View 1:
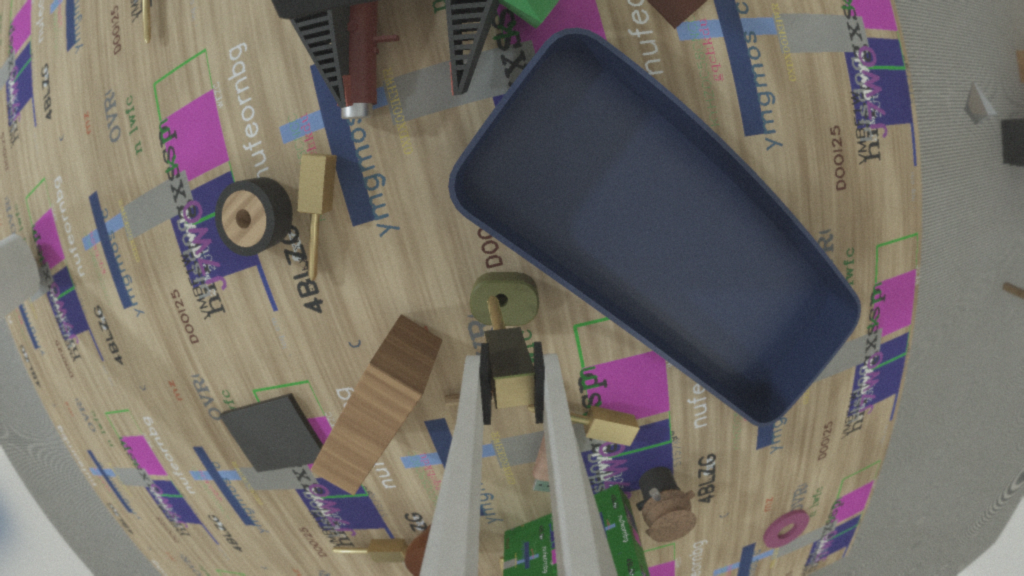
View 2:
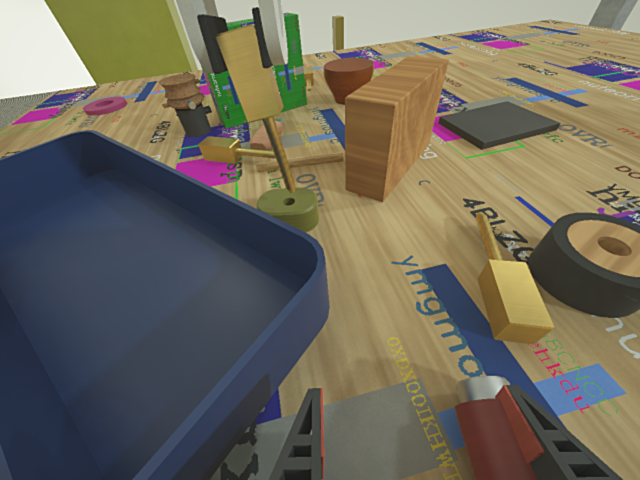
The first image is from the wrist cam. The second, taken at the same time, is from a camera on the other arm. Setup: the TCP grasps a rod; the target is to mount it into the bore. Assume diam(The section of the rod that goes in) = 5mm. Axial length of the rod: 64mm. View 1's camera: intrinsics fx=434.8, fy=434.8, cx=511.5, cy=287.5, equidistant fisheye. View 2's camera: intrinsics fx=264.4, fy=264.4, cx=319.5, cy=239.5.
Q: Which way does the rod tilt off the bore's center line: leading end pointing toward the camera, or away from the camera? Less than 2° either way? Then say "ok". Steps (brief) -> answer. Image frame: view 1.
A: Leading end at [492, 298]
50 mm back along its center line: [508, 366]
If it were straight, that would be at [484, 348]
The difference has a component of 16.5 px away from the camera
At about 2.59 px/mm, that's 16.5 / 2.59 = 6.4 mm
Its tail end leans asin(6.4 / 50) = 7° that way, so its leading end points toward the camera
Answer: Toward
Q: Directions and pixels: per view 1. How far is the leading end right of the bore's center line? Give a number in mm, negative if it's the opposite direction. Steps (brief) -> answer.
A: Leading end at [492, 298], bore at [500, 300]
Gap along the axis ≈ 9.6 mm
Pushed straight in, it lands at [493, 291]
Its miss has a component of 9.0 px left
Scale that way ≈ 2.15 px/mm
Offset = 9.0 / 2.15 = 4.2 mm
Answer: -4.2
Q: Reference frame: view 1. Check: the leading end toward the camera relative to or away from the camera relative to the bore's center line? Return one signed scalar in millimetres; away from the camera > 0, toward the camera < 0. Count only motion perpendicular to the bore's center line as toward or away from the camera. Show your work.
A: View 1: leading end at [492, 298], bore at [500, 300]
View 2: leading end at [292, 191], bore at [288, 201]
Let g be the gap along the axis, d the offset away from view 1's camera, and s the offset to the right in view 1
s ≈ -4.2 mm
In view 1 it looks -0.6 mm out along the axis: 0.34 g + 0.94 d + 0.03 s = -0.6
In view 2 it looks 4.5 mm out along the axis: 0.8 g + 0.57 d + 0.2 s = 4.5
Solving: g = 9.5 mm, d = -3.9 mm
Answer: -3.9
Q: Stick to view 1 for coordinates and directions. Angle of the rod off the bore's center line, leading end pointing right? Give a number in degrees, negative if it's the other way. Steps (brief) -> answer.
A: Leading end at [492, 298]
50 mm back along its center line: [508, 366]
If it were straight, that would be at [484, 348]
The difference has a component of 26.4 px right
At about 2.94 px/mm, that's 26.4 / 2.94 = 9.0 mm
Its tail end leans asin(9.0 / 50) = 10° that way, so its leading end points left
Answer: -10
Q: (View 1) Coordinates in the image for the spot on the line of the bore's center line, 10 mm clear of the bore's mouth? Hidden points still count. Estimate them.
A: [500, 308]
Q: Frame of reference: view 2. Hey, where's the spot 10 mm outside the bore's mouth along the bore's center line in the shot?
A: [285, 185]
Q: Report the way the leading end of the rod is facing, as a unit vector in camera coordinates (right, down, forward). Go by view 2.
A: [0.23, 0.77, 0.59]
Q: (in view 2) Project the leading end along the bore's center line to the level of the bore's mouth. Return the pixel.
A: [295, 206]
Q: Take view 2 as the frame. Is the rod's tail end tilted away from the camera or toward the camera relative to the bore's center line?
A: Away
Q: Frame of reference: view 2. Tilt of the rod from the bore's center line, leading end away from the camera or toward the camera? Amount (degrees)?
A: Toward, 10°
